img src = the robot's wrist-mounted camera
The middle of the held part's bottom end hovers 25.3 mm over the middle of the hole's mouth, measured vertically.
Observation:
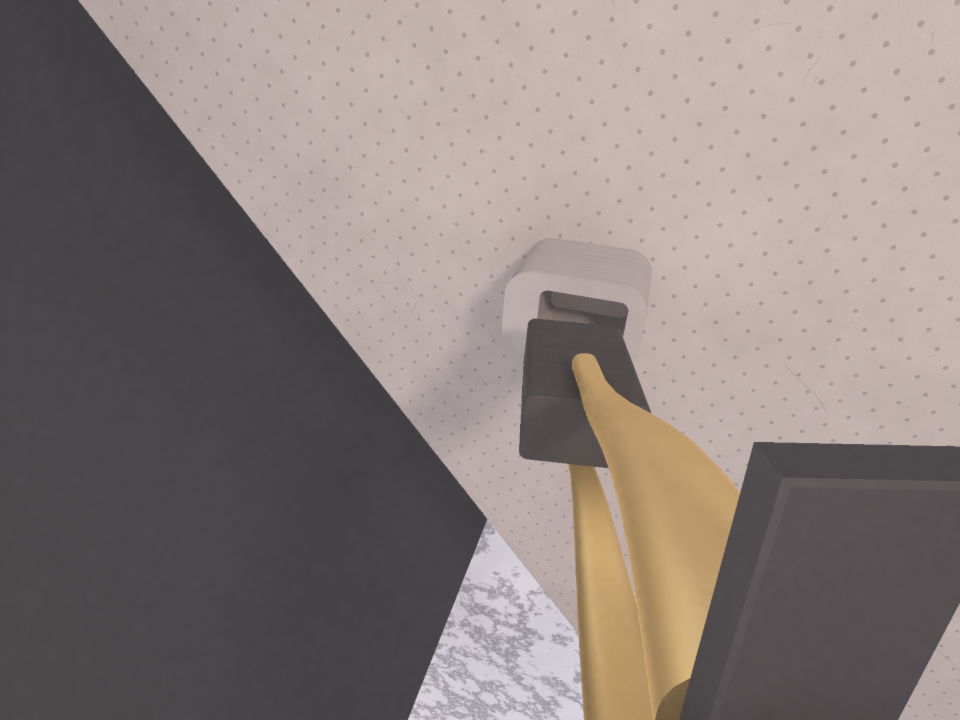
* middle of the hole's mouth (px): (580, 321)
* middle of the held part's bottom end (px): (571, 348)
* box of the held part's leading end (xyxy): [522, 317, 621, 377]
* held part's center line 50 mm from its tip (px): (580, 410)
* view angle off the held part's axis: 24 deg
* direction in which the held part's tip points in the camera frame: [0.09, -0.41, 0.91]
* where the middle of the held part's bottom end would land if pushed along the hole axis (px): (580, 320)
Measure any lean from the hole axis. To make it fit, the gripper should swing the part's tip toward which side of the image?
Right
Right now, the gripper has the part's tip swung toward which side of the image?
Left
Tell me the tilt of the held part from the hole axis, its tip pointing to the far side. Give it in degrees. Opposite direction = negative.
+8
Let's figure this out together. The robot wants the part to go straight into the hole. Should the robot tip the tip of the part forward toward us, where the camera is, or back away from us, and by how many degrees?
Forward toward us, 8 degrees.
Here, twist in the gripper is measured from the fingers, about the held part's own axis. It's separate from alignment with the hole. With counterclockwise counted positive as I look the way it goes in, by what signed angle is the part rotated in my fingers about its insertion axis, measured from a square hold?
-3°
